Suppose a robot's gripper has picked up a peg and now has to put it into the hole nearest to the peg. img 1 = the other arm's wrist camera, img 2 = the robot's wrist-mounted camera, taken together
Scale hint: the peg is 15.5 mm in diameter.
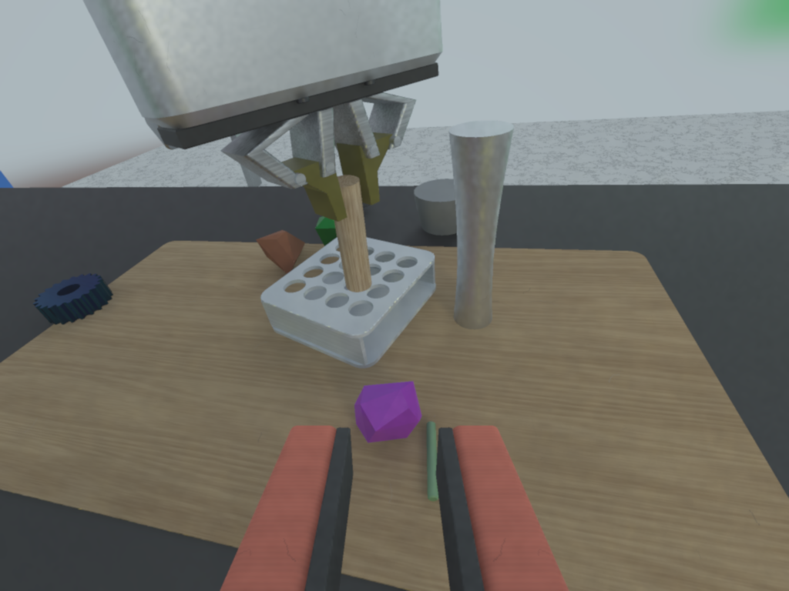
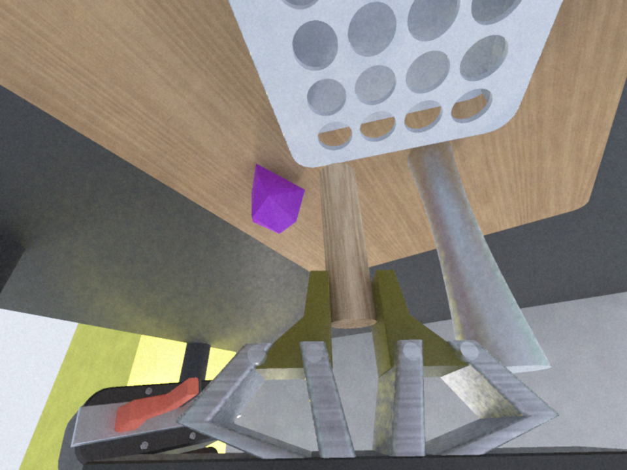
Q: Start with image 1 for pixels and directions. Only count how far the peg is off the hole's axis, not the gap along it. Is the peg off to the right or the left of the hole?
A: It's off to the right.
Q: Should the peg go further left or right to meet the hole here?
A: left
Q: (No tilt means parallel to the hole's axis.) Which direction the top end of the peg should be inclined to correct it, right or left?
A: It should be inclined to the left.
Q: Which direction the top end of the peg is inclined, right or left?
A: It is inclined to the right.
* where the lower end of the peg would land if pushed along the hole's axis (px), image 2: [333, 143]
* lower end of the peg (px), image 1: [358, 284]
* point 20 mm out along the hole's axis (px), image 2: [338, 167]
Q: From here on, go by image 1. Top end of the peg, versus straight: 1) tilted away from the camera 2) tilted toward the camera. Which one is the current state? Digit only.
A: 2
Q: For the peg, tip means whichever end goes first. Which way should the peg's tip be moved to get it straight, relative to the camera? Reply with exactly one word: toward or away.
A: toward
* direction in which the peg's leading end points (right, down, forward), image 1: [0.06, 0.77, 0.63]
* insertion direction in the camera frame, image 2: [-0.03, -0.85, 0.53]
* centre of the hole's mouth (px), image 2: [335, 136]
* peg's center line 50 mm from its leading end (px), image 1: [347, 206]
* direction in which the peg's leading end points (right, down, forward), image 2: [-0.04, -0.87, 0.49]
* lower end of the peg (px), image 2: [337, 175]
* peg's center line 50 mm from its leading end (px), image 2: [348, 285]
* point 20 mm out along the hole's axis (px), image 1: [355, 282]
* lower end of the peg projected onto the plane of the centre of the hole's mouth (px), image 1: [364, 310]
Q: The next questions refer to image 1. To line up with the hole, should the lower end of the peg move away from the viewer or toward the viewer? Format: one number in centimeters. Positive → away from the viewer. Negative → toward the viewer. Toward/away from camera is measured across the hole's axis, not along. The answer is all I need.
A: 0.32
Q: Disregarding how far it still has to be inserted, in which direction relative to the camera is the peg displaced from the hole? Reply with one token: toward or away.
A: toward
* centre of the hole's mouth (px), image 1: [360, 308]
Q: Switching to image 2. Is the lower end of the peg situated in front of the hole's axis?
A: no
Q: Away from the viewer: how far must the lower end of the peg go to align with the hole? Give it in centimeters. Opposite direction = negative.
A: -0.35
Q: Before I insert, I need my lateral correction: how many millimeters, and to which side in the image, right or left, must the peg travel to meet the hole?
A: 0.9 mm, right
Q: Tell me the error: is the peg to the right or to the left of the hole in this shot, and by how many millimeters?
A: To the left, 0.9 millimeters
